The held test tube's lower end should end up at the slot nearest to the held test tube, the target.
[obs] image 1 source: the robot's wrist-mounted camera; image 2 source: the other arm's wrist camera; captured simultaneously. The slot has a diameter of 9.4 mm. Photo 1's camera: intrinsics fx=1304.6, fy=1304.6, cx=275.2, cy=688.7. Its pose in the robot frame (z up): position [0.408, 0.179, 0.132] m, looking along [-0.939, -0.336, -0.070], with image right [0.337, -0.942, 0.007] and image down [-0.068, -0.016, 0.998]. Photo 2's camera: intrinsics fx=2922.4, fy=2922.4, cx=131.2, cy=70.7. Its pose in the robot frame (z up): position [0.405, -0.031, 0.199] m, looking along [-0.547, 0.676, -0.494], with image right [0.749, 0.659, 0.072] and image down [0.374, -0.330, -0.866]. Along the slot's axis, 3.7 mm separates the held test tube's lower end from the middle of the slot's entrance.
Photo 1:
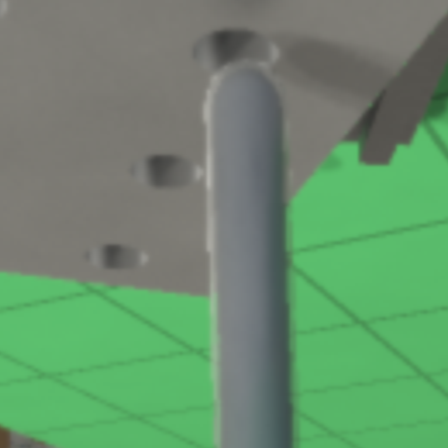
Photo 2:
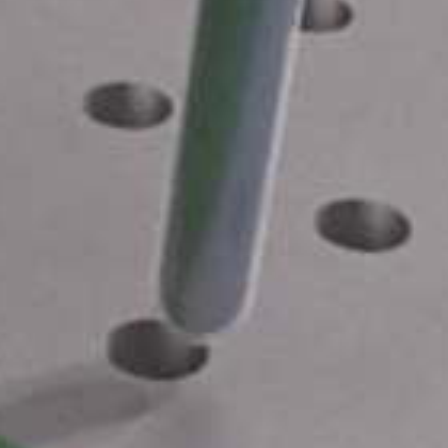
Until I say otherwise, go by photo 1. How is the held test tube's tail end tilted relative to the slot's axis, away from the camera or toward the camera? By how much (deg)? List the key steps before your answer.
Tip at (245, 67)
30 mm back along its center line: (253, 335)
If it were straight, that would be at (247, 340)
The difference has a component of 5.2 px toward the camera
At about 3.22 px/mm, that's 5.2 / 3.22 = 1.6 mm
Its tail end leans asin(1.6 / 30) = 3° that way, so its tip points away from the camera
Final answer: Toward, 3 deg
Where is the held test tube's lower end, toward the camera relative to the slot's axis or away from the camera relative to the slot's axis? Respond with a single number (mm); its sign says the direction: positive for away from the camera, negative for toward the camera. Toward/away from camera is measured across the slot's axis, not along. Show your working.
Photo 1: tip at (245, 67), slot at (235, 53)
Photo 2: tip at (195, 333), slot at (156, 349)
Let g be the gap along the axis, d the offset away from photo 1's camera, and s the offset to the right in photo 1
s ≈ 1.1 mm
In photo 1 it looks 1.3 mm out along the axis: 0.87 g + 0.5 d = 1.3
In photo 2 it looks 3.2 mm across the axis (right is positive): -0.94 d - 0.33 s = 3.2
Solving: g = 3.7 mm, d = -3.8 mm
Final answer: -3.8
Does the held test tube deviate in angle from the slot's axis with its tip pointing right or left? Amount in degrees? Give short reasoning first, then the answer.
Tip at (245, 67)
30 mm back along its center line: (253, 335)
If it were straight, that would be at (247, 340)
The difference has a component of 6.6 px right
At about 9.51 px/mm, that's 6.6 / 9.51 = 0.7 mm
Its tail end leans asin(0.7 / 30) = 1° that way, so its tip points left
Final answer: Left, 1 deg
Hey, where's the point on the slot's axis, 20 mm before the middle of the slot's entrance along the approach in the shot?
(236, 229)
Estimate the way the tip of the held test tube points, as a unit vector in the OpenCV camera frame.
[-0.03, -0.99, 0.12]
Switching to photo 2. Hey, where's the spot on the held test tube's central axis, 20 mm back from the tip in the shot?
(225, 141)
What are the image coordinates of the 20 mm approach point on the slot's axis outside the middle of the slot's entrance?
(174, 155)
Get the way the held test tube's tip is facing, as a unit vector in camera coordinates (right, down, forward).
[-0.11, 0.84, 0.53]
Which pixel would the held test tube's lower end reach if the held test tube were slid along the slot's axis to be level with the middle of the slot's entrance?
(191, 368)
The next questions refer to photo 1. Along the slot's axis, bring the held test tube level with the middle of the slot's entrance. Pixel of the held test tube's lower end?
(245, 33)
